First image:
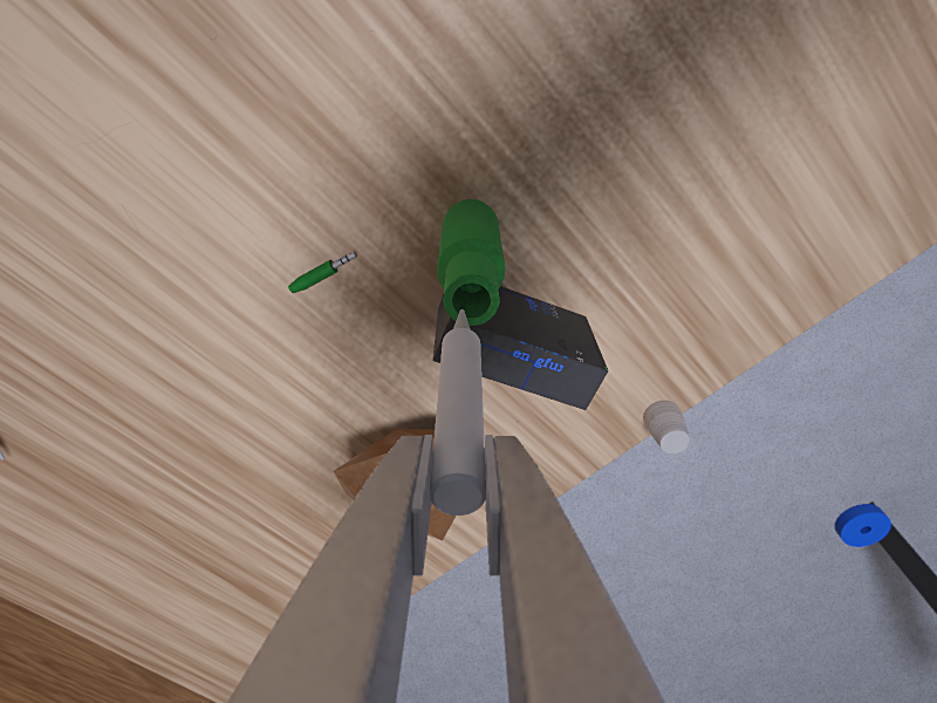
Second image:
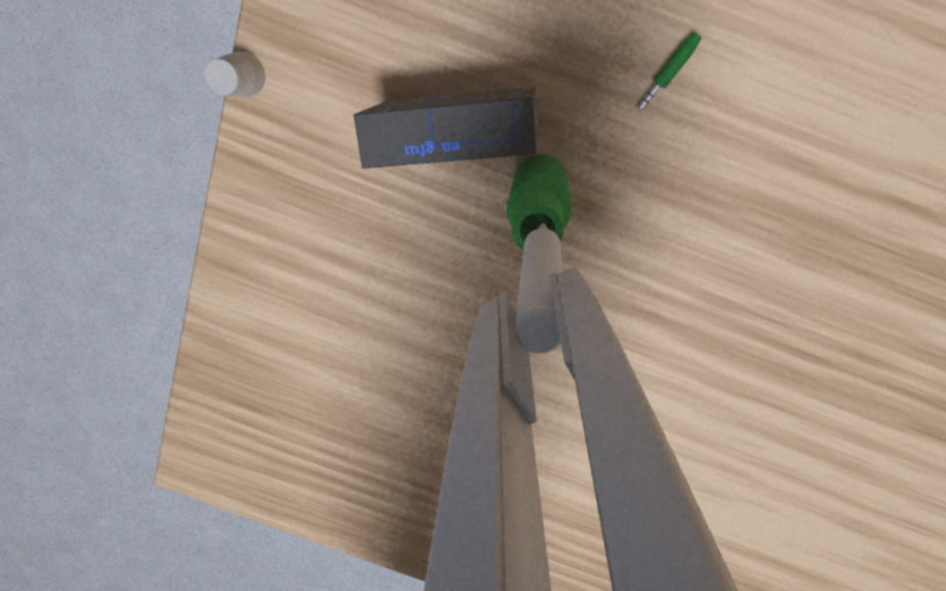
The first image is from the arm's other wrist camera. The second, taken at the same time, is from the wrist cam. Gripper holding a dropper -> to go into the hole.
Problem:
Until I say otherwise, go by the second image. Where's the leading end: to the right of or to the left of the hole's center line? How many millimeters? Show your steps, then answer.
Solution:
Leading end at (543, 225), hole at (537, 230)
Gap along the axis ≈ 4.7 mm
Pushed straight in, it lands at (543, 222)
Its miss has a component of 5.4 px to the right
Scale that way ≈ 2.56 px/mm
Offset = 5.4 / 2.56 = 2.1 mm
Answer: 2.1 mm right

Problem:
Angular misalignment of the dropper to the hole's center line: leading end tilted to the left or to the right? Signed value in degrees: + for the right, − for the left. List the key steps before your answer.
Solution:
Leading end at (543, 225)
50 mm back along its center line: (541, 269)
If it were straight, that would be at (541, 269)
The difference has a component of 0.0 px to the left
At about 3.22 px/mm, that's 0.0 / 3.22 = 0.0 mm
Its rear end leans asin(0.0 / 50) = 0° that way
Answer: 0

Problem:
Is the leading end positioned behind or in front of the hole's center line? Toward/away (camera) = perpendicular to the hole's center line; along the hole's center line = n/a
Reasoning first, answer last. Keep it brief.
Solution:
The second image: leading end at (543, 225), hole at (537, 230)
The first image: leading end at (462, 311), hole at (471, 301)
Let g be the gap along the axis, d the offset away from the second image's camera, and s the offset to the right in the second image
s ≈ 2.1 mm
In the second image it looks -1.9 mm out along the axis: 0.28 g + 0.96 d - 0.01 s = -1.9
In the first image it looks 3.8 mm out along the axis: 0.41 g - 0.81 d - 0.42 s = 3.8
Solving: g = 4.8 mm, d = -3.4 mm
Answer: in front
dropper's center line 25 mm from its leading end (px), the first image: (461, 344)
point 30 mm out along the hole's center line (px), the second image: (535, 254)
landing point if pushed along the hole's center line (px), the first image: (462, 306)
